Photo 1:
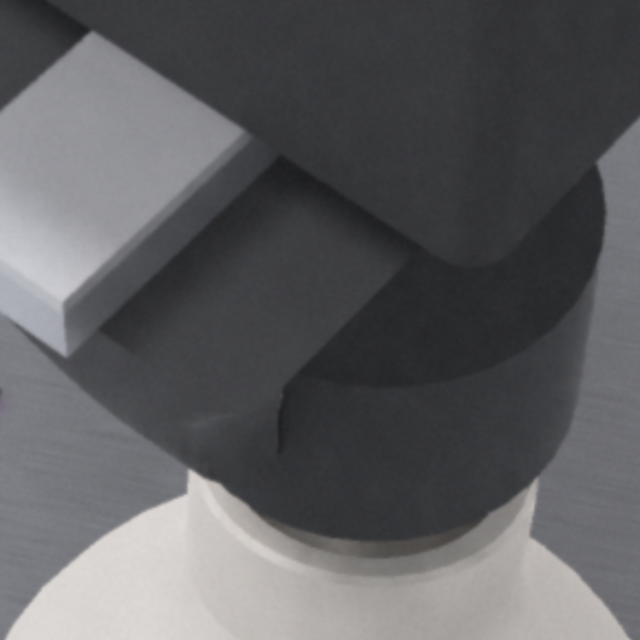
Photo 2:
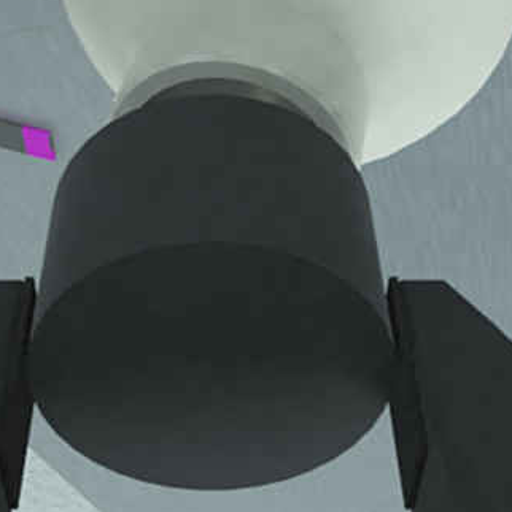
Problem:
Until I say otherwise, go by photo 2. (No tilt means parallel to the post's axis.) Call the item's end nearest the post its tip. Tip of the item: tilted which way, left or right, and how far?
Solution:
10° to the left
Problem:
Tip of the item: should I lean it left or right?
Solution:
Right.
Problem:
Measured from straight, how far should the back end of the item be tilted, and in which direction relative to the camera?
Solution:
7°, away from the camera
